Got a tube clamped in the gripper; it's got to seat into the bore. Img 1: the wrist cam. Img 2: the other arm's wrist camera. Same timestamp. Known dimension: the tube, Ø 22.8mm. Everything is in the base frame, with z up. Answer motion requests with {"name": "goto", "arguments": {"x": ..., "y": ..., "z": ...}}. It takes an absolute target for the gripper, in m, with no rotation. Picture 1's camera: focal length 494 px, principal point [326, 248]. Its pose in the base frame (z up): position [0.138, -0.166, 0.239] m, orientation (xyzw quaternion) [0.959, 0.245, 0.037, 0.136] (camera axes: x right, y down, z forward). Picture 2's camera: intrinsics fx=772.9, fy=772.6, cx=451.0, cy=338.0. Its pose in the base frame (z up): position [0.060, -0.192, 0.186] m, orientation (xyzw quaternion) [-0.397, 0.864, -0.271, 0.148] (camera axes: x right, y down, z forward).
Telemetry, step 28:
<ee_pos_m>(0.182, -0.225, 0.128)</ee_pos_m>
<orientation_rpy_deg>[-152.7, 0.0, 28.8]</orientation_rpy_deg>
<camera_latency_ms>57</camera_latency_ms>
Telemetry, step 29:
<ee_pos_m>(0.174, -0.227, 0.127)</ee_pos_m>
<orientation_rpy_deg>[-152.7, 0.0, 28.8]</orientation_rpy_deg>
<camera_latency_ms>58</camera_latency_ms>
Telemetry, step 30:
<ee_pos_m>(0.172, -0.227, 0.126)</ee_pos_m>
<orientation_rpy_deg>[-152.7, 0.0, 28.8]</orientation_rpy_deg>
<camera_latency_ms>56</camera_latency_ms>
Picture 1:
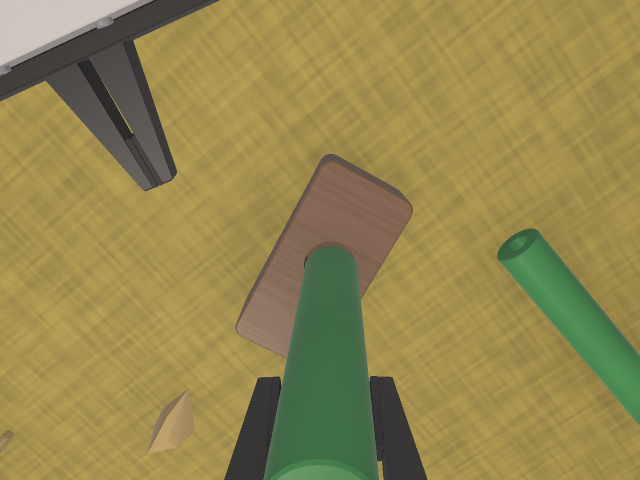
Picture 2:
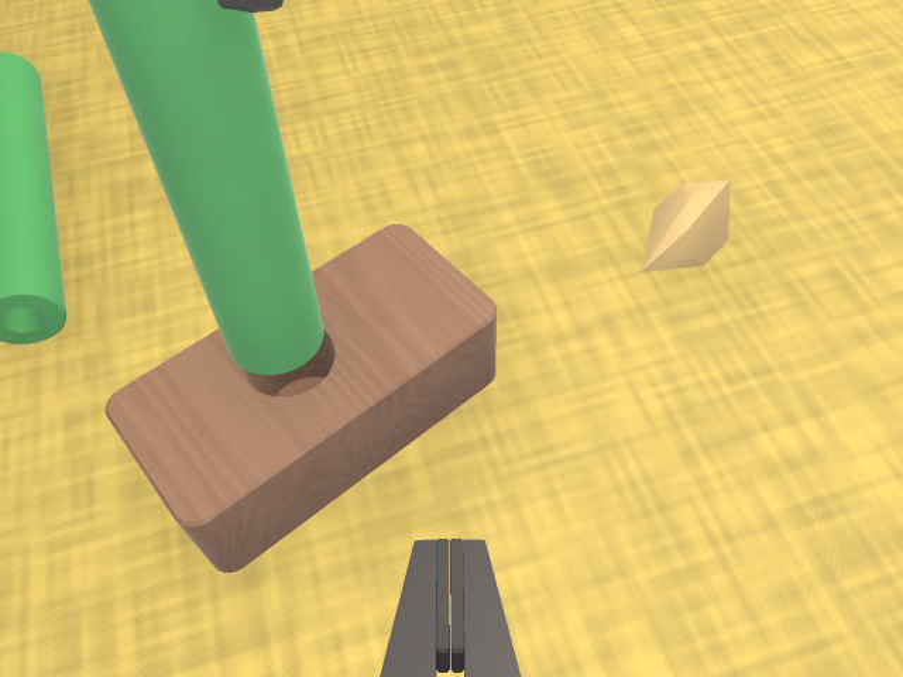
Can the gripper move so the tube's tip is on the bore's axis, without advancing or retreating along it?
{"name": "goto", "arguments": {"x": 0.172, "y": -0.228, "z": 0.126}}
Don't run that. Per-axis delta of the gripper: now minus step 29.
(-0.002, 0.000, -0.001)
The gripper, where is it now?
(0.172, -0.227, 0.126)
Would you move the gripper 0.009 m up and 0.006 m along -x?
{"name": "goto", "arguments": {"x": 0.166, "y": -0.227, "z": 0.135}}
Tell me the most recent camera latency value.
56 ms
